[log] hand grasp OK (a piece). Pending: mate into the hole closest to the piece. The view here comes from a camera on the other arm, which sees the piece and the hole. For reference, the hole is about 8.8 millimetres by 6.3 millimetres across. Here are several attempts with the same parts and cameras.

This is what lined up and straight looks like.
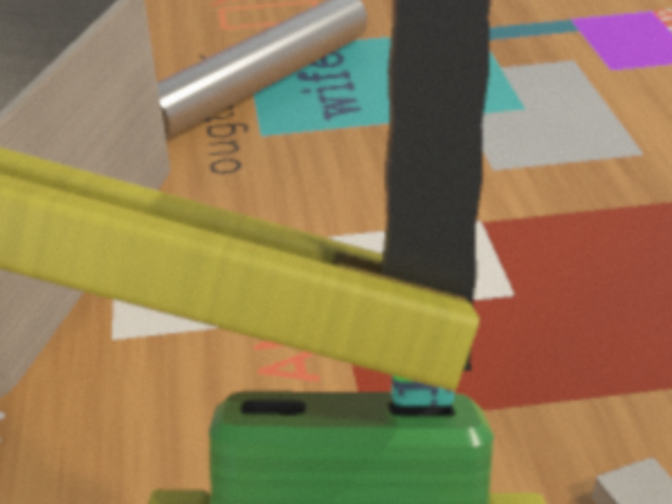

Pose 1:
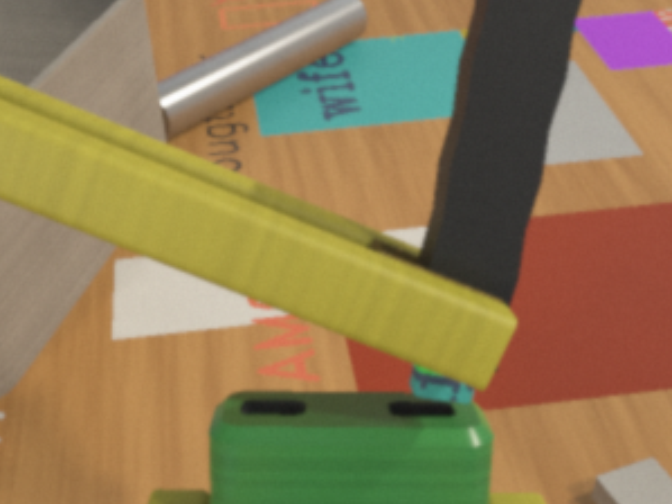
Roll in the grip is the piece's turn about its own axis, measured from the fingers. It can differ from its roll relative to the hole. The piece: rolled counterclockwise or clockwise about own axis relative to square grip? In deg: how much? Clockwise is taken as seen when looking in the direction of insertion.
Counterclockwise, 4°

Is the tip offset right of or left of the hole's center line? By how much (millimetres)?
Right, 2.3 mm

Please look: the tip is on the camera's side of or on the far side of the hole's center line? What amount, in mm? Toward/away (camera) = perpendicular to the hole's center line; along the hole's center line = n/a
Camera's side, 0.1 mm

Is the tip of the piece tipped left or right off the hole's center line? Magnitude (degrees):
Left, 9°
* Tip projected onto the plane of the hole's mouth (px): [438, 410]
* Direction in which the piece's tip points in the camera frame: [-0.16, 0.94, 0.29]

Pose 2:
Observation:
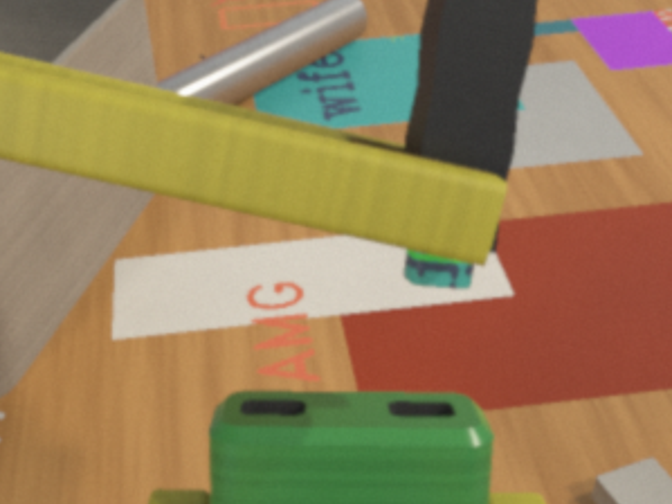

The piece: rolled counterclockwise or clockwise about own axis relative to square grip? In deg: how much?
Counterclockwise, 10°

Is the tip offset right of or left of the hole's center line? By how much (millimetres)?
Right, 1.1 mm

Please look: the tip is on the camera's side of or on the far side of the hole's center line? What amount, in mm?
Camera's side, 1.4 mm

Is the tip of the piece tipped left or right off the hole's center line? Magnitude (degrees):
Left, 6°
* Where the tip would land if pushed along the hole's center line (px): [429, 413]
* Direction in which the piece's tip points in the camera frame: [-0.11, 0.94, 0.31]

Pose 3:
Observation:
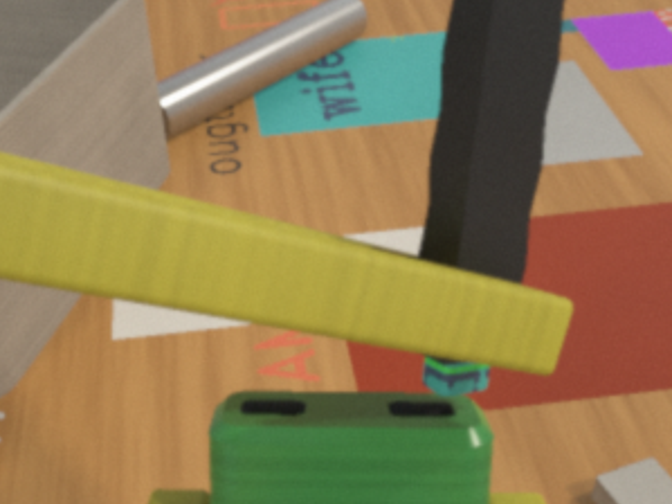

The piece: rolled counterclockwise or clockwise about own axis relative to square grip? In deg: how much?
Counterclockwise, 1°

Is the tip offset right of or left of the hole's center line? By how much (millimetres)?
Right, 4.2 mm

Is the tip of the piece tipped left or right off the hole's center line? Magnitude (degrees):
Left, 4°
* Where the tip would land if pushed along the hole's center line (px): [453, 409]
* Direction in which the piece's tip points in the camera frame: [-0.07, 0.93, 0.37]

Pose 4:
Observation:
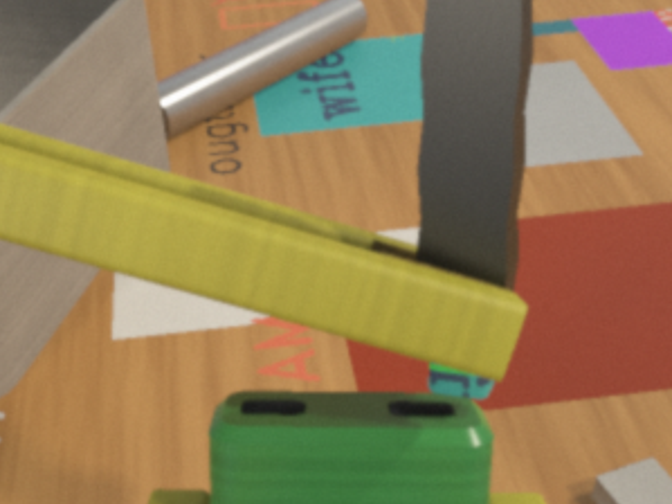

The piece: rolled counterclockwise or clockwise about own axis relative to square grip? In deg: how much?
Clockwise, 22°

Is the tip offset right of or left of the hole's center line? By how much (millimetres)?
Right, 5.1 mm

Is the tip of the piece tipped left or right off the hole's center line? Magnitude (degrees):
Right, 1°
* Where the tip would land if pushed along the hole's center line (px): [459, 410]
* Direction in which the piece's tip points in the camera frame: [0.02, 0.92, 0.40]
